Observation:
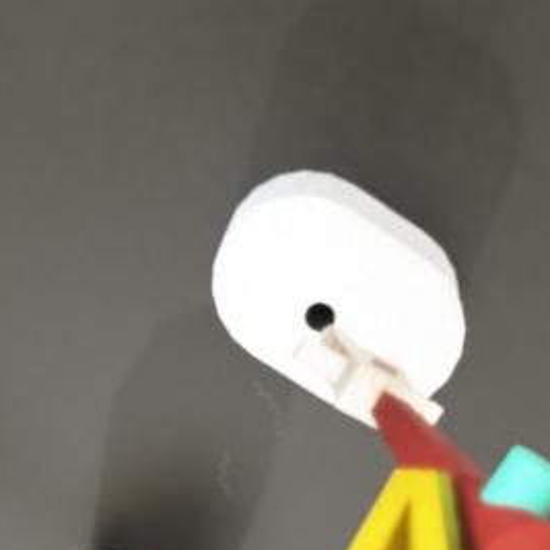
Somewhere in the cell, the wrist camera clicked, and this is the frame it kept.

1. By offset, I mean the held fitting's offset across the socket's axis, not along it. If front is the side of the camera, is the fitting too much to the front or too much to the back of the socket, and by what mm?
Too much to the front, 0.7 mm.
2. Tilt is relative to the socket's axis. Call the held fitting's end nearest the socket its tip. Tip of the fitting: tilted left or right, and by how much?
Left by 18°
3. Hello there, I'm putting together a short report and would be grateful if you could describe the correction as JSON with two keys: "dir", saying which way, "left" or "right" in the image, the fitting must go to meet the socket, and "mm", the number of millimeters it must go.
{"dir": "left", "mm": 1.9}
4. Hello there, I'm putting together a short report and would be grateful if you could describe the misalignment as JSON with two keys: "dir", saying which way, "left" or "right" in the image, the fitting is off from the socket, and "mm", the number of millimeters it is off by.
{"dir": "right", "mm": 1.9}
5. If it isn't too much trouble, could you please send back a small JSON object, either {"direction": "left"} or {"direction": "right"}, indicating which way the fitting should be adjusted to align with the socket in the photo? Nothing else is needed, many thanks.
{"direction": "left"}
